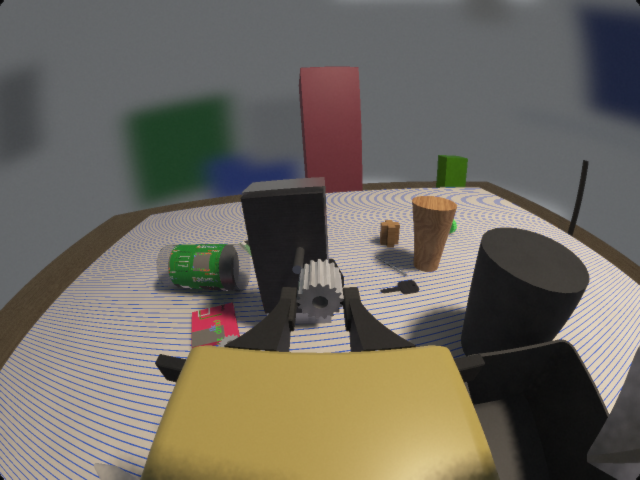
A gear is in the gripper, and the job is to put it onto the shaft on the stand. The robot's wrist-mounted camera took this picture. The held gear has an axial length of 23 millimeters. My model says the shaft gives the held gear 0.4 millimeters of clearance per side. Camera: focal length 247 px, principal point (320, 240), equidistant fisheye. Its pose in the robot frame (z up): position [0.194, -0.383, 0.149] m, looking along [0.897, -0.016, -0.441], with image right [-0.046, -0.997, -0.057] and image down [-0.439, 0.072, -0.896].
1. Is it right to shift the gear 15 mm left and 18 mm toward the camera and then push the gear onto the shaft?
No. That move goes the wrong way. Move the gear 15 mm left and 18 mm away from the camera. Then guide it straight on.

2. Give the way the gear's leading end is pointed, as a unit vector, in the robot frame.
[1.00, -0.05, 0.00]

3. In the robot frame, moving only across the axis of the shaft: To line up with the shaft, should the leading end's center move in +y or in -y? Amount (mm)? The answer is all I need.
17 mm +y

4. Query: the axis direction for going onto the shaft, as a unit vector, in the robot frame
[1.00, -0.05, 0.00]
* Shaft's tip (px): (297, 269)
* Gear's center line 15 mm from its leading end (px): (320, 292)
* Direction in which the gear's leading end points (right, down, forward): [0.00, -0.44, 0.90]
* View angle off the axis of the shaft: 34°
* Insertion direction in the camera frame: [0.00, -0.44, 0.90]
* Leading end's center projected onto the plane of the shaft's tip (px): (320, 249)
